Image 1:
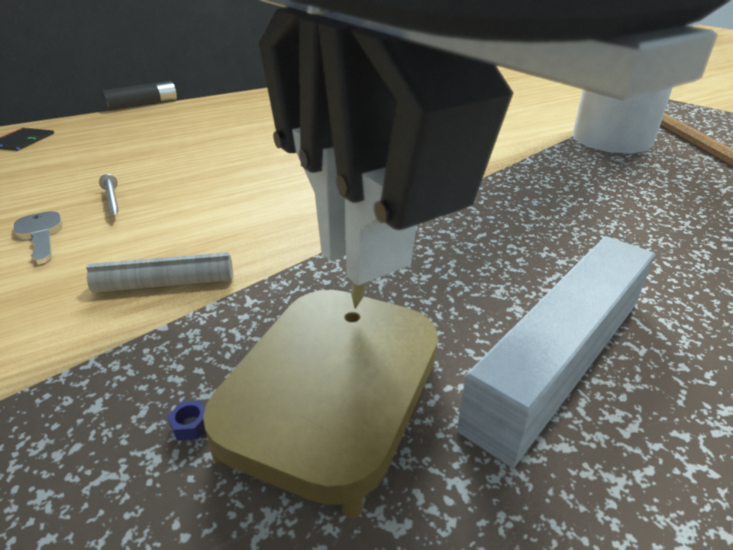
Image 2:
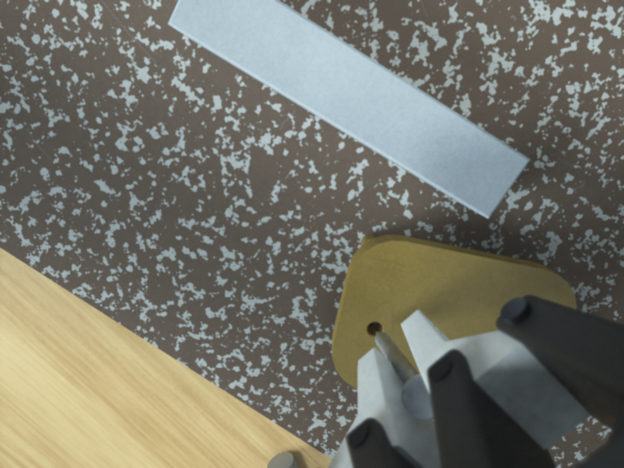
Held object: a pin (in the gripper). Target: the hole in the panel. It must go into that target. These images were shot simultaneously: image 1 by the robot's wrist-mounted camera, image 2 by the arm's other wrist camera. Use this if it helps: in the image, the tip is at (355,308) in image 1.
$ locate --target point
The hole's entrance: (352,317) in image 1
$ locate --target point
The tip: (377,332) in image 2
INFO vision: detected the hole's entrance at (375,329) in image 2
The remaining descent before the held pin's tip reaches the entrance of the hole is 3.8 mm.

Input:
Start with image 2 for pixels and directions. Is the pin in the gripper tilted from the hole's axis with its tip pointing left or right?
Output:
left
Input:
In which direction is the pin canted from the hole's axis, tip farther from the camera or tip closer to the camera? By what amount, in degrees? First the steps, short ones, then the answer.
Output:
Tip at (377,332)
30 mm back along its center line: (408,374)
If it were straight, that would be at (393,395)
The difference has a component of 15.2 px closer to the camera
At about 4.04 px/mm, that's 15.2 / 4.04 = 3.8 mm
Its back end leans asin(3.8 / 30) = 7° that way, so its tip points farther from the camera
So: farther, 7 deg
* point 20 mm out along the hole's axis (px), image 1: (351,264)
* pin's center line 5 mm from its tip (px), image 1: (357,296)
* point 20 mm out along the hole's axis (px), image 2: (384,365)
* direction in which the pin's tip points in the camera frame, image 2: [-0.08, -0.08, 0.99]
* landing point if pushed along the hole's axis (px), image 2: (375,326)
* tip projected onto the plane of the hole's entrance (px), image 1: (355,317)
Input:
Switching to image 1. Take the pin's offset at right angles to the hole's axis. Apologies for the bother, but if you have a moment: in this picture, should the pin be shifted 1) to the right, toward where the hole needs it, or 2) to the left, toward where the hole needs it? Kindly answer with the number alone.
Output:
2
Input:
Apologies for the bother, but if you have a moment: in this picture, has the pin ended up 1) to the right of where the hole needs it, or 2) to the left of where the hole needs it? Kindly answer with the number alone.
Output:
1
